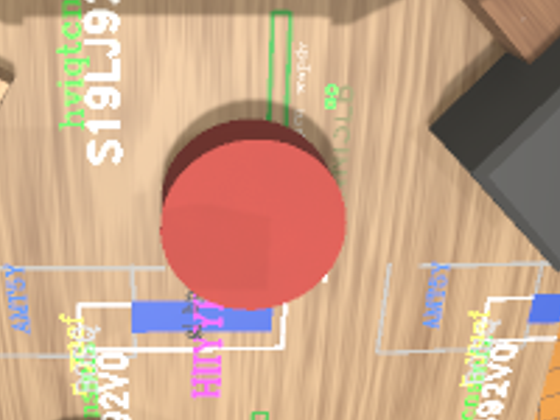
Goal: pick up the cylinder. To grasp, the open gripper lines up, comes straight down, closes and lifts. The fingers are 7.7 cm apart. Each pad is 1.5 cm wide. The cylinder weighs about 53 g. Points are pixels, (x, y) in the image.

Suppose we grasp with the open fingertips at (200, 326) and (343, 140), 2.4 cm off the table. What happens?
The fingers miss it, and close on air.
